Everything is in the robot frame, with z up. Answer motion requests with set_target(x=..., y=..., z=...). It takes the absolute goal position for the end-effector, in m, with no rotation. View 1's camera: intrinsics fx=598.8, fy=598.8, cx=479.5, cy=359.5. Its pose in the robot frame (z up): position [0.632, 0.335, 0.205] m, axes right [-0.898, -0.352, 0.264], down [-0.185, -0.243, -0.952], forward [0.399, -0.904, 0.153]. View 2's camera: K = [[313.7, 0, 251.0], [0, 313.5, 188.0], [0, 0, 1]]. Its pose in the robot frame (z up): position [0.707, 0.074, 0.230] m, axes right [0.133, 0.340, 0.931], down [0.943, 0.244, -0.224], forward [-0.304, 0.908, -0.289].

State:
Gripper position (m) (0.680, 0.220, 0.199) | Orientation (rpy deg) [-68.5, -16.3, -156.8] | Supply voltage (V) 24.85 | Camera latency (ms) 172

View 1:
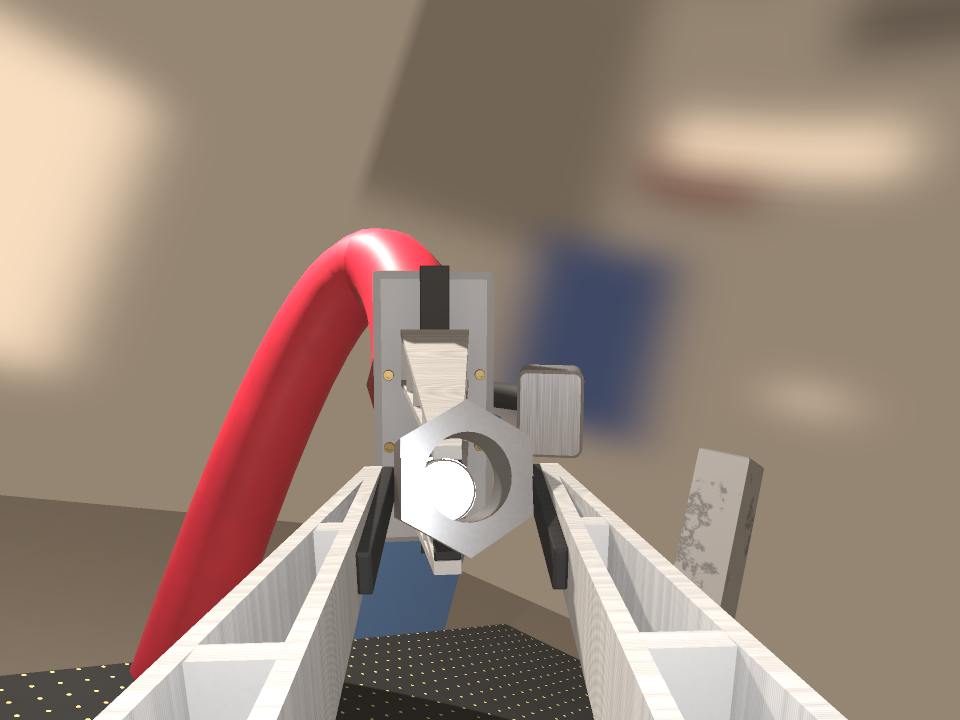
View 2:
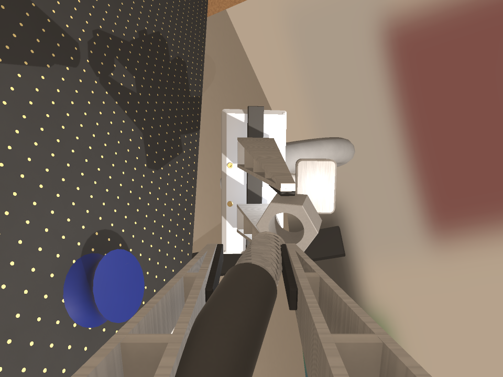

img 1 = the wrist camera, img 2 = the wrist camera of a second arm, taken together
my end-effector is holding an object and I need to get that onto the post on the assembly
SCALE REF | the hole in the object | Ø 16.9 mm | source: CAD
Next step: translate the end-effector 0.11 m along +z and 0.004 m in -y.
set_target(x=0.680, y=0.216, z=0.309)
